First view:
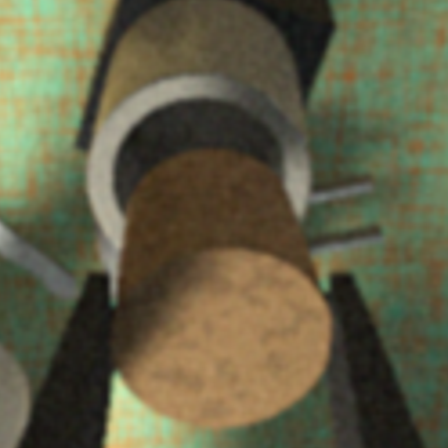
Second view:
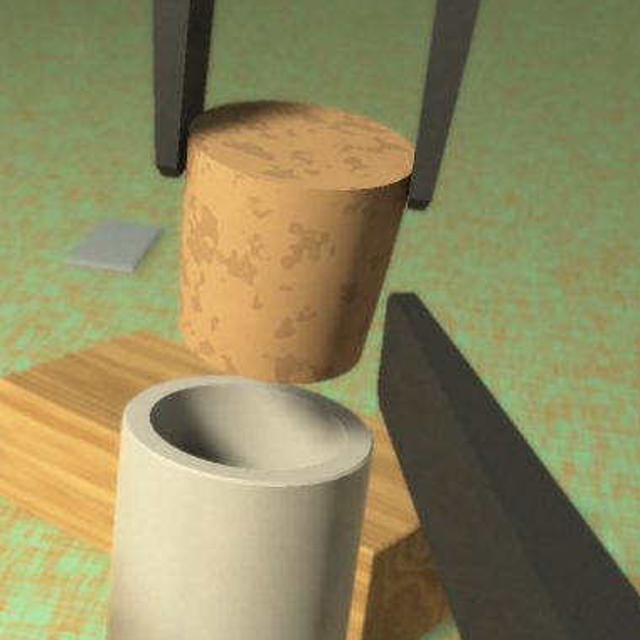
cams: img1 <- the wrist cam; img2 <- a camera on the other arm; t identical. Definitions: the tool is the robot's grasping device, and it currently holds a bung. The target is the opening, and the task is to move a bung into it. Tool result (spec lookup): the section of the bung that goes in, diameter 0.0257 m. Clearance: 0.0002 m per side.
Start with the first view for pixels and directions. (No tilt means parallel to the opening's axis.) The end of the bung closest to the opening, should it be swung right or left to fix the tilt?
It should be swung right.

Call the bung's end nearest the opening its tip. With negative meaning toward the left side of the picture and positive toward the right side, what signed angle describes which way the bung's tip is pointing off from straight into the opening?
-3.6°

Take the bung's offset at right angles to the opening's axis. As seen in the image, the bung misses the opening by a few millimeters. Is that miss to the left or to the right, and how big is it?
To the right, 2 mm

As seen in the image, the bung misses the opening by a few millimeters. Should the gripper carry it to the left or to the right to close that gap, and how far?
To the left, 2 mm

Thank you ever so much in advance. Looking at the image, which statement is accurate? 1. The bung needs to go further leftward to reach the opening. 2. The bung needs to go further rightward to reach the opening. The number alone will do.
1

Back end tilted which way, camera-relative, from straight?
Away from the camera.

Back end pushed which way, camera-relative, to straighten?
Toward the camera.

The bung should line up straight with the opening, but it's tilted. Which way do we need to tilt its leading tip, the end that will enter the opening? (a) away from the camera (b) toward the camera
a
